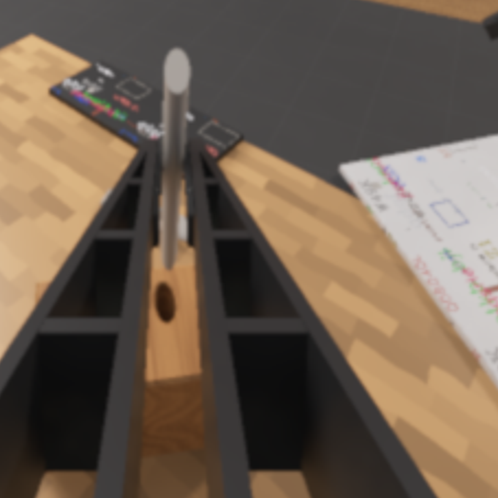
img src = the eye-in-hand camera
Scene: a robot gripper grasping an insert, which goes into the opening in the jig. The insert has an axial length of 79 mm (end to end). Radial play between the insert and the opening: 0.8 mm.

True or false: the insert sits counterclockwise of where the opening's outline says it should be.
False.

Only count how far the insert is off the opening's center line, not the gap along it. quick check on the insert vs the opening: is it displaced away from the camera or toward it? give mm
away from the camera, 5 mm

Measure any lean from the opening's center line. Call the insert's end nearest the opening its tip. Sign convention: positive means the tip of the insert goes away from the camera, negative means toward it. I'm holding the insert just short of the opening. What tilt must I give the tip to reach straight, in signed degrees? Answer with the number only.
-14

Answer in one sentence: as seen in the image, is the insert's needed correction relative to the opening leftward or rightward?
Its needed correction is leftward.

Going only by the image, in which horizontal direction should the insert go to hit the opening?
Leftward
